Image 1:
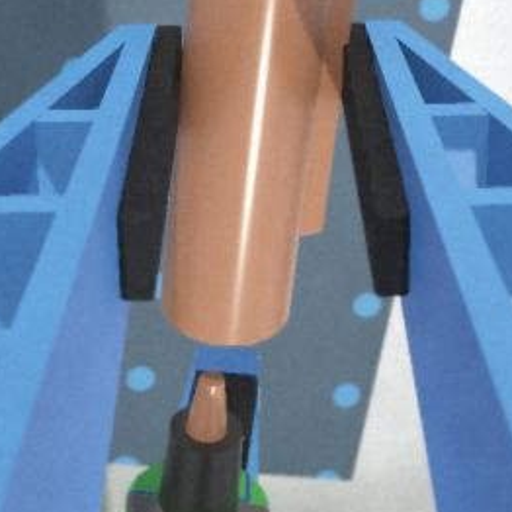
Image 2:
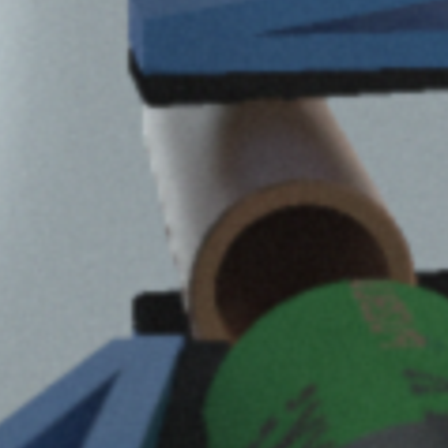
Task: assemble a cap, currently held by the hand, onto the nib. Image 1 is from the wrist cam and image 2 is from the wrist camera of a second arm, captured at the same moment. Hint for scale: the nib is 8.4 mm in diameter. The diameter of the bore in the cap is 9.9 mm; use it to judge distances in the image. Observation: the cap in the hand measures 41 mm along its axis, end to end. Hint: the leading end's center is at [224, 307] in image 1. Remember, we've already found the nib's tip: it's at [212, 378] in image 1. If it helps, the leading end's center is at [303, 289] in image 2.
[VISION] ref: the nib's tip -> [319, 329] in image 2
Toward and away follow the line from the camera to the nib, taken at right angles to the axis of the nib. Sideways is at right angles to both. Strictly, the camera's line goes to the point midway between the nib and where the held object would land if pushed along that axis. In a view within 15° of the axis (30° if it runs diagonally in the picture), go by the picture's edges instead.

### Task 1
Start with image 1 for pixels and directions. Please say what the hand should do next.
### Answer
It's lined up and straight, so guide it straight on.
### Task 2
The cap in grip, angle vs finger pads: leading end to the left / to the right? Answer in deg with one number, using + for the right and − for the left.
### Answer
-7
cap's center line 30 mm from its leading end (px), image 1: [256, 25]
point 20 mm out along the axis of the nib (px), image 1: [231, 204]
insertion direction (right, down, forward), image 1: [-0.11, 0.93, 0.35]
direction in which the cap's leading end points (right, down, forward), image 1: [-0.11, 0.93, 0.35]
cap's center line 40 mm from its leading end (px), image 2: [234, 124]
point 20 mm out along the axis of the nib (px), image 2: [277, 227]
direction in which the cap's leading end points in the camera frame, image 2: [0.16, 0.22, -0.96]
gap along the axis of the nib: 8.5 mm
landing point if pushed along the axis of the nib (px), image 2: [322, 336]
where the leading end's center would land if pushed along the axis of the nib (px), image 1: [215, 380]
